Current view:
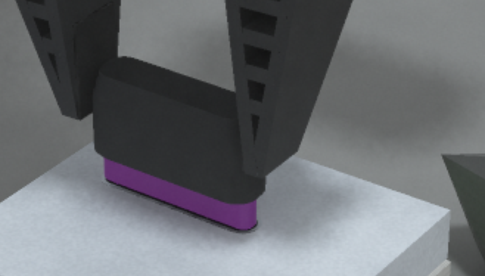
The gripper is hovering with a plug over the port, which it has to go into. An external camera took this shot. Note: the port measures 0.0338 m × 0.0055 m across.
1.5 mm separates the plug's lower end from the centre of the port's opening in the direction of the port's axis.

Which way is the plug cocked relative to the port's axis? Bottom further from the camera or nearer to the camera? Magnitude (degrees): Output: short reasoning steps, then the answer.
If it were straight, the plug would be seen about 58° from end-on
It's seen about 56° from end-on
Its rear end leans 58 - 56 = 2° nearer to the camera, so its bottom points further from the camera
=> 2 deg further
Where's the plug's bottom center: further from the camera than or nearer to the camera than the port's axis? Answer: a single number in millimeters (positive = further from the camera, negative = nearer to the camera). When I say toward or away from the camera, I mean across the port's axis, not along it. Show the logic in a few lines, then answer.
Bottom at (179, 198), port at (180, 199)
Gap along the axis ≈ 1.5 mm
Pushed straight in, it lands at (179, 205)
Its miss has a component of 5.5 px nearer to the camera
Scale that way ≈ 2.86 px/mm
Offset = 5.5 / 2.86 = 1.9 mm
=> -1.9
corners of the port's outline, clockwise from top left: (100, 179), (118, 167), (261, 220), (244, 234)
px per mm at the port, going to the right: 5.4
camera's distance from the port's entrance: 36.7 cm
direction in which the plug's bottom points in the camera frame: [0.01, 0.81, 0.59]
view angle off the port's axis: 58 deg
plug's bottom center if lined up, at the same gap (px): (179, 193)
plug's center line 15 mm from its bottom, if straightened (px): (177, 127)
